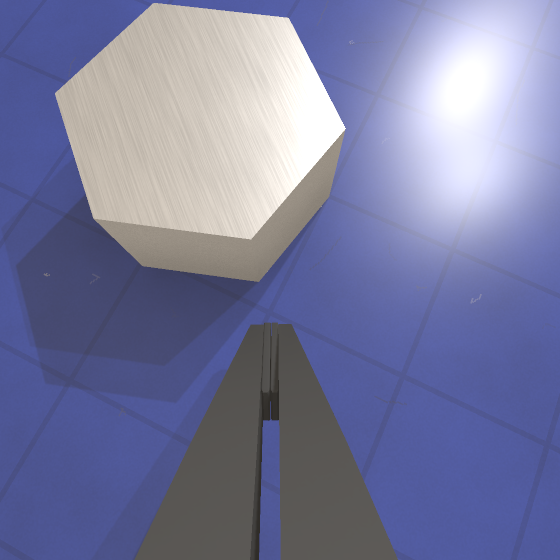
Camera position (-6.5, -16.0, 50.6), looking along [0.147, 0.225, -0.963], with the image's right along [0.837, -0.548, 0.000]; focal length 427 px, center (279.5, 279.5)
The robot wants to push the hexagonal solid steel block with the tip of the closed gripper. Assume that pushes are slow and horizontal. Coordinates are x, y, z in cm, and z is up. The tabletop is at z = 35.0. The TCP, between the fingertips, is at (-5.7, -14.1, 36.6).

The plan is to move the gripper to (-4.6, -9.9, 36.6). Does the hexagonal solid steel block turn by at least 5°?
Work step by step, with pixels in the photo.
The push goes from (271, 335) to (231, 218).
In the photo, it goes mostly up.
The center of mass is at (209, 151). Projected to the push's height, it's at (212, 161).
The push's line passes through the center of mass.
Pushing up, through the center of mass, slides it with almost no turn.
Answer: No.

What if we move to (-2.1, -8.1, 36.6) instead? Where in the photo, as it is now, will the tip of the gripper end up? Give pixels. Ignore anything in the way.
(263, 147)

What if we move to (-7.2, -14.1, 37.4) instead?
(227, 359)

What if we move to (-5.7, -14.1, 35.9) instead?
(271, 338)

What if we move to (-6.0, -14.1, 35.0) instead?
(265, 345)
